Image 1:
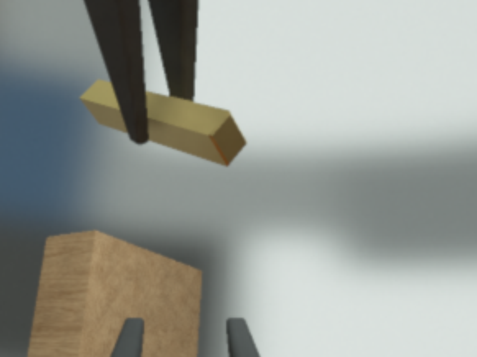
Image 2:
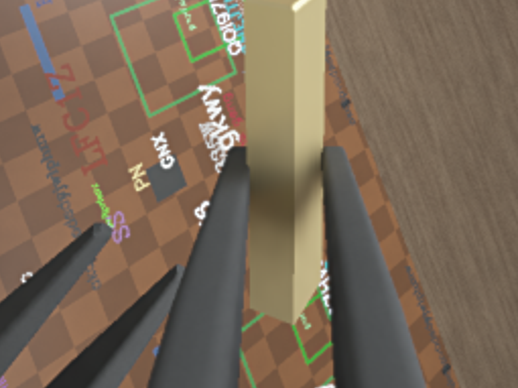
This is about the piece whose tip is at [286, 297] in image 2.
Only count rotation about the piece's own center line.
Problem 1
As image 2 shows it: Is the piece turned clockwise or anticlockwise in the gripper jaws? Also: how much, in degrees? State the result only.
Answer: clockwise, 26°

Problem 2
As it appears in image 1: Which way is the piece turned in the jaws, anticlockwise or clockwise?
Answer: anticlockwise

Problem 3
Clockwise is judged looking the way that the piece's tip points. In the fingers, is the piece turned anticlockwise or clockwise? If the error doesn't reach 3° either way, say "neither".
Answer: clockwise
